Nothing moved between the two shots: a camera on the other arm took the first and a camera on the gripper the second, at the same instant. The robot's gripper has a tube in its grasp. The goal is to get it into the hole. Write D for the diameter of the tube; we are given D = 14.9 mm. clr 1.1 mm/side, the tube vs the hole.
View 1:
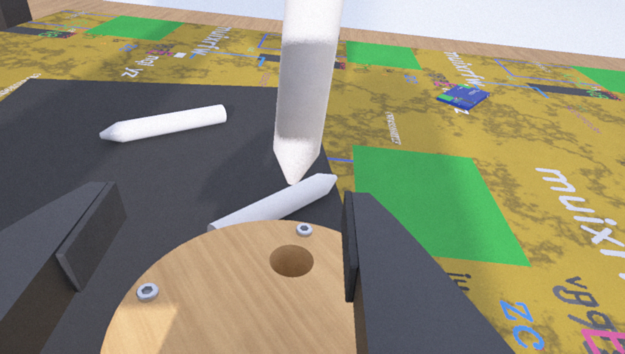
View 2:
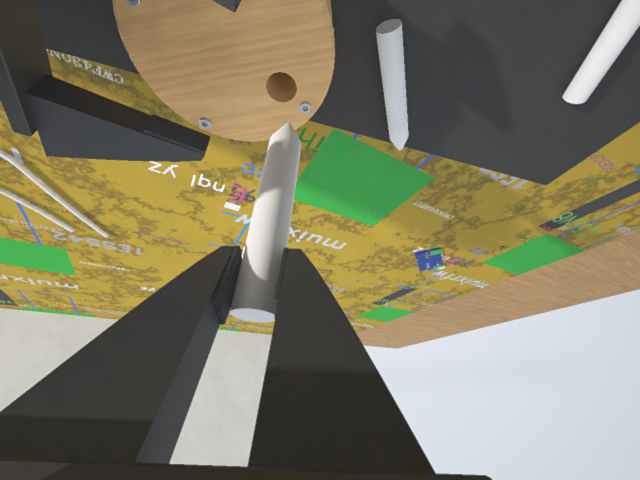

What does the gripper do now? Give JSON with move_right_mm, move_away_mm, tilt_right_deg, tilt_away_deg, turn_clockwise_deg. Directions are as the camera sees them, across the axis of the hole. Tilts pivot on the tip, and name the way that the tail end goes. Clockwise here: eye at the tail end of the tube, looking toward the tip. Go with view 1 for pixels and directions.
{"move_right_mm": 2.1, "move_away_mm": -4.8, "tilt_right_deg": -2, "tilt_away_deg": 4, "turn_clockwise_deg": 0}
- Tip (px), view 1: [292, 181]
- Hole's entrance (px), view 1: [291, 260]
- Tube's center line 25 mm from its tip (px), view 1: [300, 117]
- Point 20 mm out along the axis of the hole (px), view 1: [295, 219]
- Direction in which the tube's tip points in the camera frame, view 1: [-0.13, 0.78, 0.61]
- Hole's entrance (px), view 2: [281, 87]
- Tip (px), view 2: [288, 126]
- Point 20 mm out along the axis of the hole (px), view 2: [279, 109]
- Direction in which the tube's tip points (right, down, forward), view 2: [0.06, -0.85, 0.52]
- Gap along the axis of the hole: 33 mm
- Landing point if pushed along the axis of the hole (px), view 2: [291, 88]
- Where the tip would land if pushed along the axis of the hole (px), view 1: [287, 250]
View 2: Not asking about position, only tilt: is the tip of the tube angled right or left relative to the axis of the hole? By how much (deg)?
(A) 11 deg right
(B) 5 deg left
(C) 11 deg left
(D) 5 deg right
D
